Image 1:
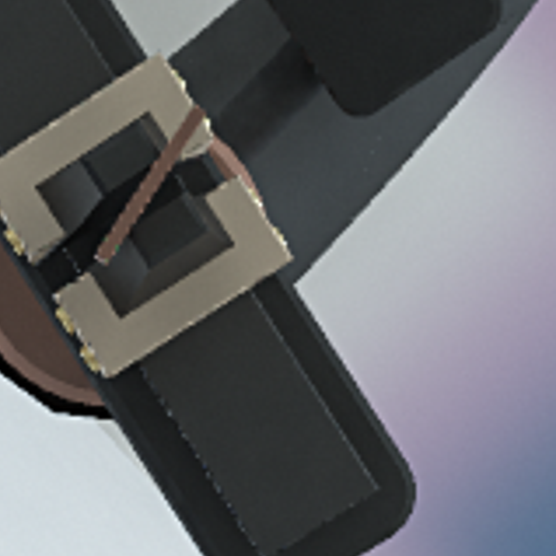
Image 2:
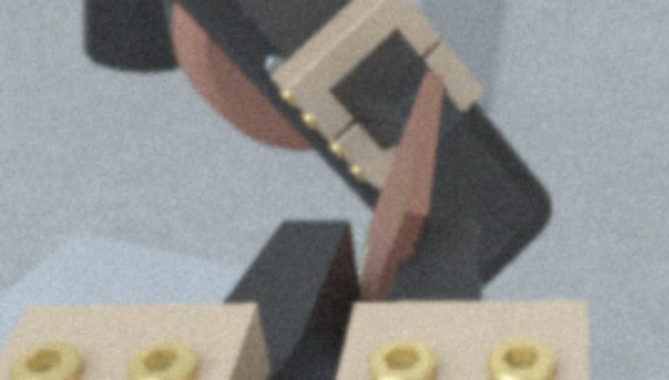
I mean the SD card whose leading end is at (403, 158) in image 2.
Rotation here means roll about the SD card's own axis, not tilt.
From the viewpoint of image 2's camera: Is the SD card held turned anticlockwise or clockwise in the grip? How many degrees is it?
clockwise, 23.4 deg
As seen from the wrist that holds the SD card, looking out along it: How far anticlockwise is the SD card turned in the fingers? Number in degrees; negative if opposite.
-23.4
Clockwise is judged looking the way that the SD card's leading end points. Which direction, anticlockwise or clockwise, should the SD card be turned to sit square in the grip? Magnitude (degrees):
anticlockwise, 23.4 deg
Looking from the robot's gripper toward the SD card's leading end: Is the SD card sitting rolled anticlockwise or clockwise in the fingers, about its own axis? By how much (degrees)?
clockwise, 23.4 deg
